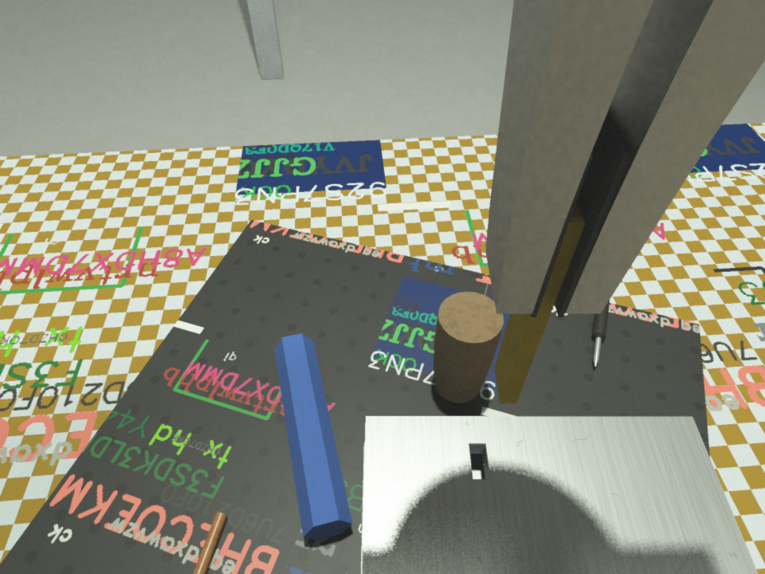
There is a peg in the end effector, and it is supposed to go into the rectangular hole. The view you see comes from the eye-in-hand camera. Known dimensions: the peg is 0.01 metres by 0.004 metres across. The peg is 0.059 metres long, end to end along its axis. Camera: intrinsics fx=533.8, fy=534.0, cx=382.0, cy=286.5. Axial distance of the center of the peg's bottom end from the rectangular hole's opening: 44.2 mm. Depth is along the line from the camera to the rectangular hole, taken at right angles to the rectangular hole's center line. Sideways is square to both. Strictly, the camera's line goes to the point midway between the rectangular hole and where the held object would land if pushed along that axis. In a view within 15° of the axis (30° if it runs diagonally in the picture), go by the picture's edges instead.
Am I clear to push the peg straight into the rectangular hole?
Yes. It's lined up and straight, so guide it straight in.

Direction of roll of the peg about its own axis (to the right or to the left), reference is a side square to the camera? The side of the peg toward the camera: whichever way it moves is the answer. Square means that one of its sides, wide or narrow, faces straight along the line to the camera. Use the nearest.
right
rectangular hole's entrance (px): [479, 461]
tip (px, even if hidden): [504, 386]
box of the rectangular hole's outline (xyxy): [469, 444, 490, 479]
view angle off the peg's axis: 33°
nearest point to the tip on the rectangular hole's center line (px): [504, 387]
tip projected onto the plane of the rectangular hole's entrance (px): [479, 460]
